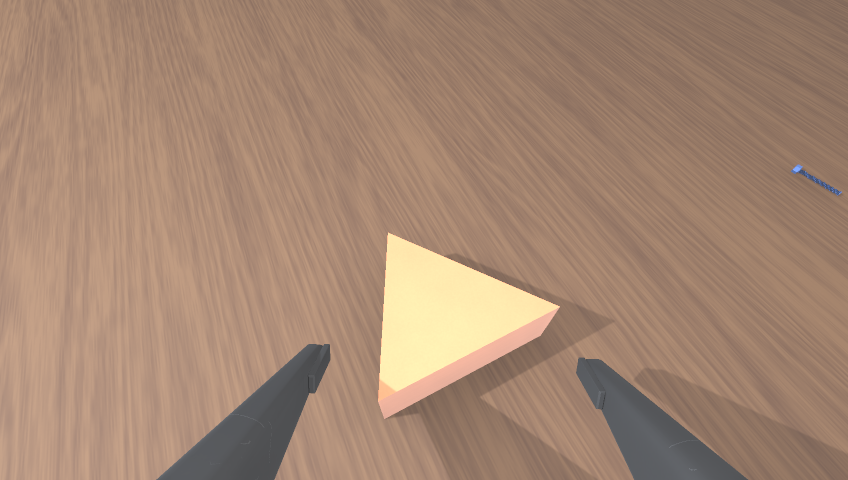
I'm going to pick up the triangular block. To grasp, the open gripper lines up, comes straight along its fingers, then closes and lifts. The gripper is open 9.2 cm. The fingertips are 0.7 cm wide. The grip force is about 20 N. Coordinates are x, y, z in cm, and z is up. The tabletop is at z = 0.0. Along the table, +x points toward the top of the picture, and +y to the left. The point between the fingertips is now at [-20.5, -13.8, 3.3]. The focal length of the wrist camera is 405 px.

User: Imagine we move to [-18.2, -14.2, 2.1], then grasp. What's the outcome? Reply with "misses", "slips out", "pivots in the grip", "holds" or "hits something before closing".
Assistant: holds
